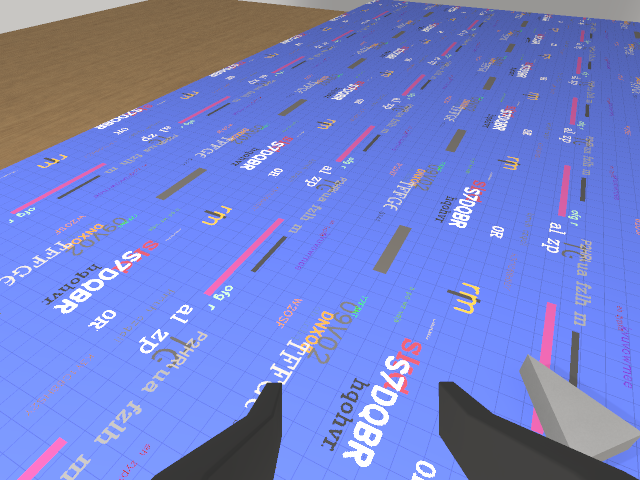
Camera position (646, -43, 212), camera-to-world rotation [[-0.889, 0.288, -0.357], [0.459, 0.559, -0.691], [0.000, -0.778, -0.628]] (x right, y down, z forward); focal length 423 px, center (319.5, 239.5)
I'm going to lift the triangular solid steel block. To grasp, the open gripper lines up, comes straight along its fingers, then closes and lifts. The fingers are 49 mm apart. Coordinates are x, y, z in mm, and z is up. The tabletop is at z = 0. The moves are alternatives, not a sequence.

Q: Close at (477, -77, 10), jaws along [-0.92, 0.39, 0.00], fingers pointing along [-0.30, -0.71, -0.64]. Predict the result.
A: It's held firmly, and lifts cleanly.

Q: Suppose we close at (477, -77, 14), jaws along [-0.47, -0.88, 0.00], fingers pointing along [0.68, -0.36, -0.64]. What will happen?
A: It slips out of the fingers as they lift.

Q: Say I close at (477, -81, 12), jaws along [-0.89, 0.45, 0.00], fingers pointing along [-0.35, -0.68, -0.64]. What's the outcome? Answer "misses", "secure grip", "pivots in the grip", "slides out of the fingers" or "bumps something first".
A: secure grip

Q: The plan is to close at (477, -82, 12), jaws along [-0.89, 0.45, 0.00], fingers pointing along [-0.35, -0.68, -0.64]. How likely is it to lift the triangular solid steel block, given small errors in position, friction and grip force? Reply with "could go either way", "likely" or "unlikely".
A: could go either way

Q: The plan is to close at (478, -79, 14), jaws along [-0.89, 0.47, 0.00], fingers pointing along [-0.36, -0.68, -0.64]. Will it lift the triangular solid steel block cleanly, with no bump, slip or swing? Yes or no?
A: Yes

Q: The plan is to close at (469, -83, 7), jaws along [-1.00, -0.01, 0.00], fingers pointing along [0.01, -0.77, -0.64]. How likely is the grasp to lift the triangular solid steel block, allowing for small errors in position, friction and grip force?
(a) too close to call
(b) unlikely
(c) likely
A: b

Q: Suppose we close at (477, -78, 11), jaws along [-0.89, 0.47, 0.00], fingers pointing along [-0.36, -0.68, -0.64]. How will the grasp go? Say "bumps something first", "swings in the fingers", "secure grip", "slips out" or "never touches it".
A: secure grip
